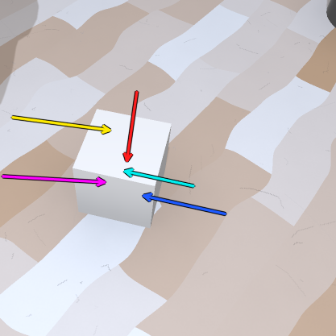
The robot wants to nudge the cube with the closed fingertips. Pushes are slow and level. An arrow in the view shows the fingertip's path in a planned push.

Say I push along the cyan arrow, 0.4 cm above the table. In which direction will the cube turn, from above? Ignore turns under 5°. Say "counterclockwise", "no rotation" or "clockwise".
counterclockwise

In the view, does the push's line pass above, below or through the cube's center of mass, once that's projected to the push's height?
Above it

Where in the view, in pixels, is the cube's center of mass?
(123, 169)

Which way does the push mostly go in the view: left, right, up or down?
left

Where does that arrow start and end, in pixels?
From (193, 186) to (125, 171)
